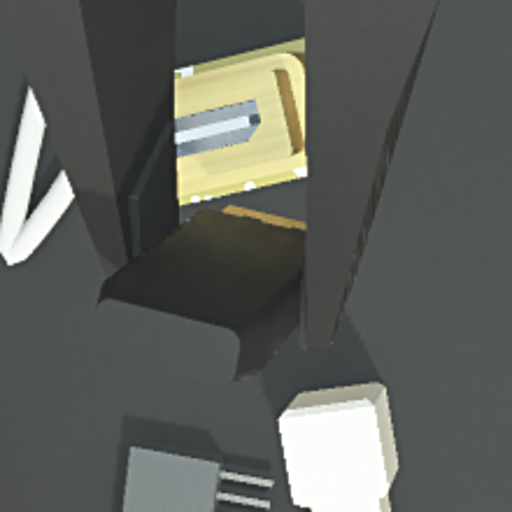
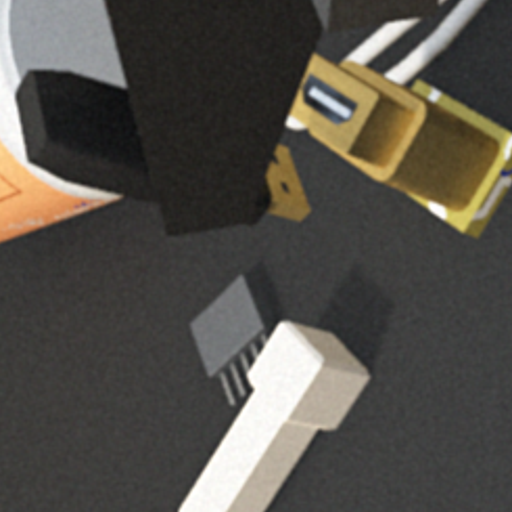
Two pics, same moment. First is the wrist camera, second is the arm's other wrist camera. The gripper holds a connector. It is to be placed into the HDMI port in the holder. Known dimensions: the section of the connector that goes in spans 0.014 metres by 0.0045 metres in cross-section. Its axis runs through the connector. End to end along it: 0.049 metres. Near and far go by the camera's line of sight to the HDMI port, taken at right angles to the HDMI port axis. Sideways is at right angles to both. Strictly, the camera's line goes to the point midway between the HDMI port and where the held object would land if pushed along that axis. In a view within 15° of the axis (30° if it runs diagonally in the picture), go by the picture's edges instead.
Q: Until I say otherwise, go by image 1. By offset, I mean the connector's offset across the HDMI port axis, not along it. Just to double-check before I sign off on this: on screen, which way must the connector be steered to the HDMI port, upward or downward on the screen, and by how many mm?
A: Upward, 12.5 mm
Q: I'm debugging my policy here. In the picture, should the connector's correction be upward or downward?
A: Upward
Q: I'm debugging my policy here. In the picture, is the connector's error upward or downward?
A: Downward
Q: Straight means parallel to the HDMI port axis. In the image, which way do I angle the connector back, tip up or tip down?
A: Tip down
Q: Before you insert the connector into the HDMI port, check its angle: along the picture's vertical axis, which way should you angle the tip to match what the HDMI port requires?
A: Down
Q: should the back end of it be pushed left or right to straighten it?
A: right
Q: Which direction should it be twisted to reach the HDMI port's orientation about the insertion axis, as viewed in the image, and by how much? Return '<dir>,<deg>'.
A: counterclockwise,25
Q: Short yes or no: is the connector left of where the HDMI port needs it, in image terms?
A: No
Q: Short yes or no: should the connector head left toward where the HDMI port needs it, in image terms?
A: Yes
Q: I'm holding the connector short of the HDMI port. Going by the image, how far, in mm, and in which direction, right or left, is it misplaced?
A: 10.4 mm, right
